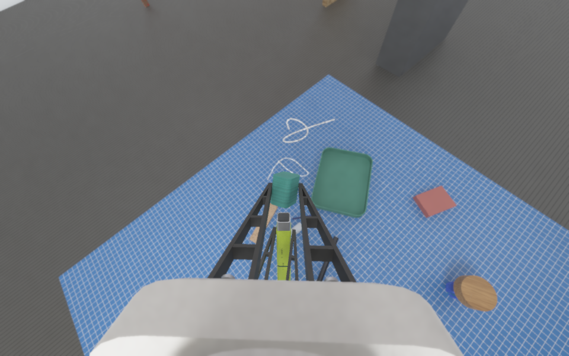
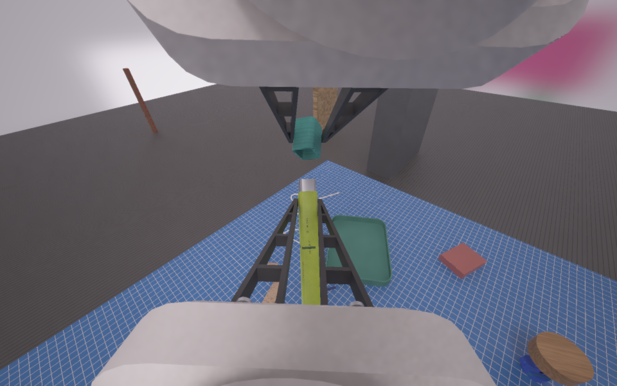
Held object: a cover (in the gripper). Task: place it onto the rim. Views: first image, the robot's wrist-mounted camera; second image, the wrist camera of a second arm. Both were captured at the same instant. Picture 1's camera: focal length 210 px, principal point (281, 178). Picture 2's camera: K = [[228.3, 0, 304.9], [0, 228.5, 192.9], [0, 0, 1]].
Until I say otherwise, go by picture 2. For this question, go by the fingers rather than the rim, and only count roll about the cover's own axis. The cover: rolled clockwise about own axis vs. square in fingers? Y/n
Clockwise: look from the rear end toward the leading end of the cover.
yes
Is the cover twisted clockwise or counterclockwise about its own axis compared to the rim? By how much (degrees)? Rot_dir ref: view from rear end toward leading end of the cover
clockwise, 29°
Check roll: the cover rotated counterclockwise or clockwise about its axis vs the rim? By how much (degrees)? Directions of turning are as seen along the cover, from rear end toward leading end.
clockwise, 29°
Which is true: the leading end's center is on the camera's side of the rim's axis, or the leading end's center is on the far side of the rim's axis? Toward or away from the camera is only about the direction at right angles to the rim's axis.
camera's side
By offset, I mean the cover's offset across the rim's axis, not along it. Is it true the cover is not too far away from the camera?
Yes
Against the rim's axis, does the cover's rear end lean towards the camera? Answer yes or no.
no
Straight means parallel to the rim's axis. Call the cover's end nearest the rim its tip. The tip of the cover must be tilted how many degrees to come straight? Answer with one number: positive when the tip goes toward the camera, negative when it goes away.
-9°
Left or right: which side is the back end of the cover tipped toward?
Right
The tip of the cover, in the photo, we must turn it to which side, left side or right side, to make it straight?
right
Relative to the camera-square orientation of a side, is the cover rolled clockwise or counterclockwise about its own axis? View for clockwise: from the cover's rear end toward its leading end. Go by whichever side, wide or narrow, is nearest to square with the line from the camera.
clockwise
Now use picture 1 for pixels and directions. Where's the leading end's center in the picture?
(283, 202)
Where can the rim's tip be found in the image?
(283, 217)
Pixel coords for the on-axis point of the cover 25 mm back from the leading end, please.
(286, 174)
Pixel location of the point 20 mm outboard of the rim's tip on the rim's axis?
(283, 198)
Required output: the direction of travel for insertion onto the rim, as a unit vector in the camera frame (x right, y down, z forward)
[0.01, 0.92, 0.38]
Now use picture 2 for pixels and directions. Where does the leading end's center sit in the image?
(306, 154)
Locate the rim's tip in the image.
(306, 180)
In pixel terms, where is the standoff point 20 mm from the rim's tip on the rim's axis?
(305, 155)
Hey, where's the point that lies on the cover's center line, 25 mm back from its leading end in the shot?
(308, 124)
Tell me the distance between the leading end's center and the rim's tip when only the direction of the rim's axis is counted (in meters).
0.0193 m
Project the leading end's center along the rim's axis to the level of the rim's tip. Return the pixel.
(307, 179)
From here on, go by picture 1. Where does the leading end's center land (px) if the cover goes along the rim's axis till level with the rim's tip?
(283, 221)
